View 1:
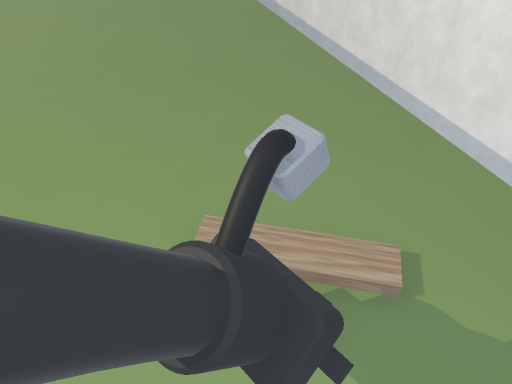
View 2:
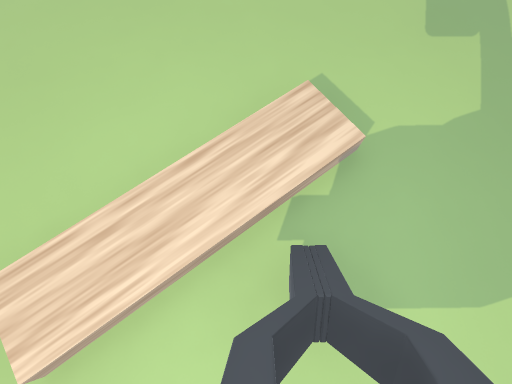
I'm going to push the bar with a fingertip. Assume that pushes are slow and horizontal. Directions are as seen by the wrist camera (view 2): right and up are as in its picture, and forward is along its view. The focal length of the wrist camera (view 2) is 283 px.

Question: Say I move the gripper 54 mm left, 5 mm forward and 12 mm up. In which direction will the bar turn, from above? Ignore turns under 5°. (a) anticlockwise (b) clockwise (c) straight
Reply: b

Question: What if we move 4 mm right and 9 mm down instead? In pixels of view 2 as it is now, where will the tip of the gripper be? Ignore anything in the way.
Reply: (316, 288)
